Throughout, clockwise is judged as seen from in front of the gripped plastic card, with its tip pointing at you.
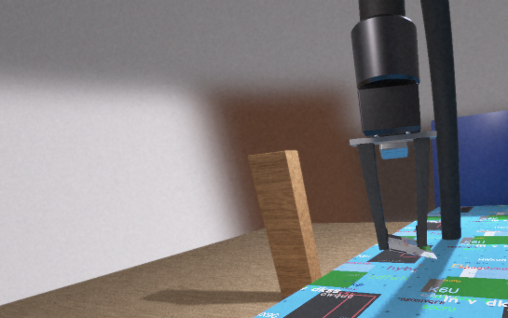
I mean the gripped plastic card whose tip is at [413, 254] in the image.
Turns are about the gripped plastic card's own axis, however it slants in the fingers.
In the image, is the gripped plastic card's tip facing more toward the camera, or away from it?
toward
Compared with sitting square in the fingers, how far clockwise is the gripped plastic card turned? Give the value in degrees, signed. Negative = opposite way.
18
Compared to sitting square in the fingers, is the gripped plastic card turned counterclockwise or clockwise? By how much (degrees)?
18° clockwise
